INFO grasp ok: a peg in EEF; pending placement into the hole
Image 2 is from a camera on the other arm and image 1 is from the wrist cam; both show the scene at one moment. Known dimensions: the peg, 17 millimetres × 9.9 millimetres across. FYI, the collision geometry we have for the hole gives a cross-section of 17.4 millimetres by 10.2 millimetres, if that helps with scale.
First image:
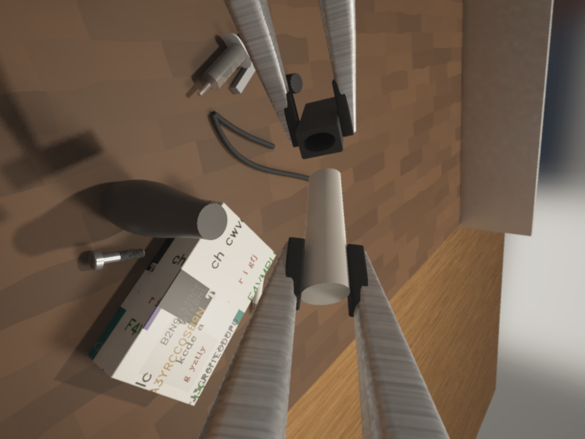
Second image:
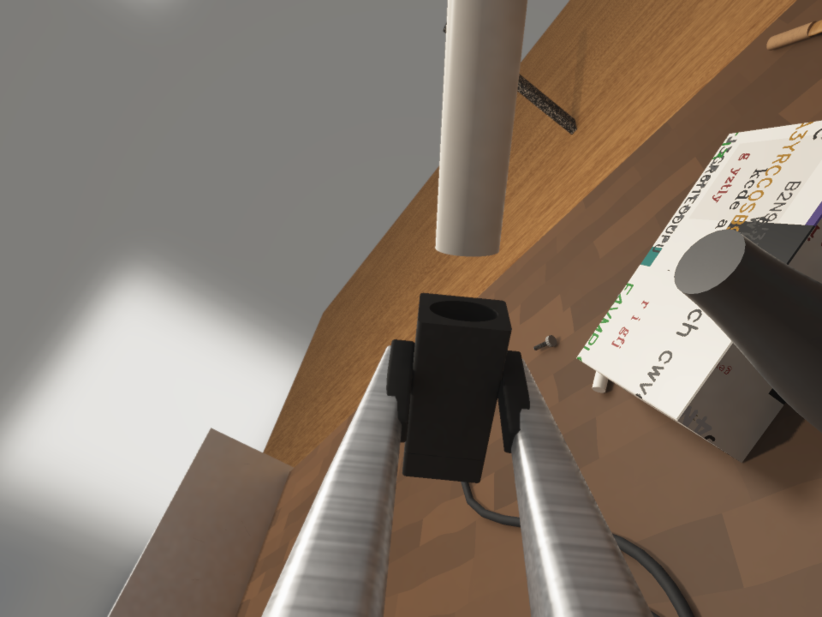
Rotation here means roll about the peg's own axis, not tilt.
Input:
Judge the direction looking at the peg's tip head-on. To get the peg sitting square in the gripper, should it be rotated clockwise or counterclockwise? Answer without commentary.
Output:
counterclockwise
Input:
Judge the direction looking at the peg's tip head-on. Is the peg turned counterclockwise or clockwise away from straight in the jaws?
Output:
clockwise
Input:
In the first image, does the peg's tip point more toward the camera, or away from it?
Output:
away
